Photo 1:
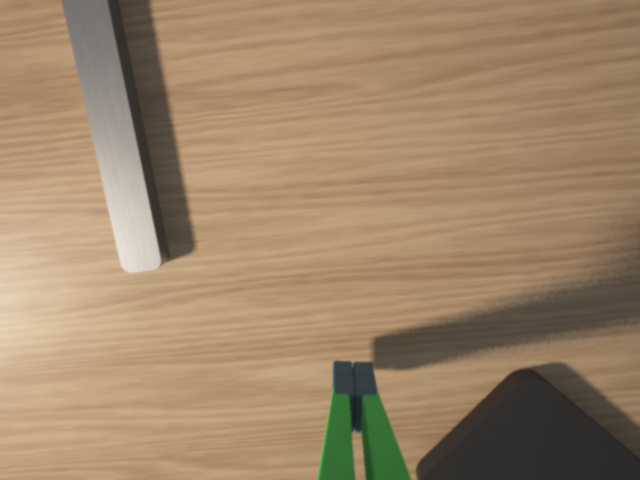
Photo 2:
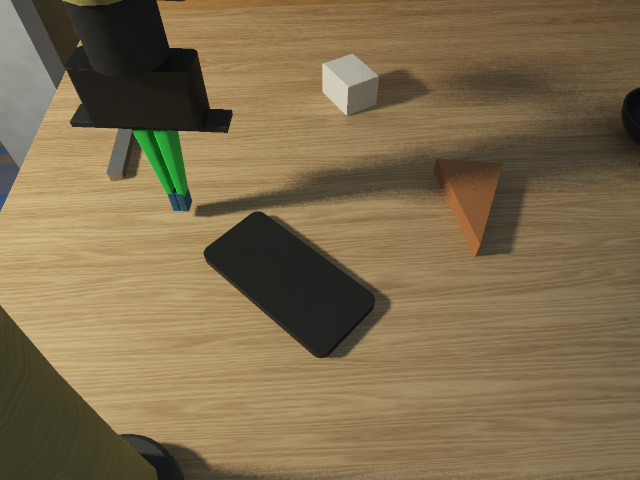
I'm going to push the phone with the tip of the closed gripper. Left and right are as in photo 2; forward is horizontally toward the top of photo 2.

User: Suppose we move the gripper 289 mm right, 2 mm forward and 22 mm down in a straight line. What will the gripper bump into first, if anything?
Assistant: The phone
